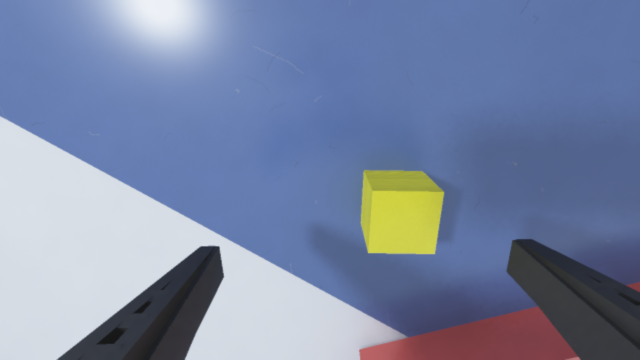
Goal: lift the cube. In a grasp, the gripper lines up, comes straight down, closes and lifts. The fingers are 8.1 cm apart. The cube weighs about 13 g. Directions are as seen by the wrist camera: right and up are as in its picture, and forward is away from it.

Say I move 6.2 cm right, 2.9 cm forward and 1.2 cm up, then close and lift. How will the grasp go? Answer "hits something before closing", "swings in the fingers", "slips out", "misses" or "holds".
hits something before closing

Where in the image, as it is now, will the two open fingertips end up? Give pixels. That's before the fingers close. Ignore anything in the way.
(408, 209) and (626, 204)

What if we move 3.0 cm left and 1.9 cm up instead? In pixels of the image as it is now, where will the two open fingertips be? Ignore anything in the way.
(118, 194) and (403, 187)

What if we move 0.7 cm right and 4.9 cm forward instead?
(273, 232) and (456, 228)

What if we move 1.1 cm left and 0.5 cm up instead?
(185, 245) and (471, 239)
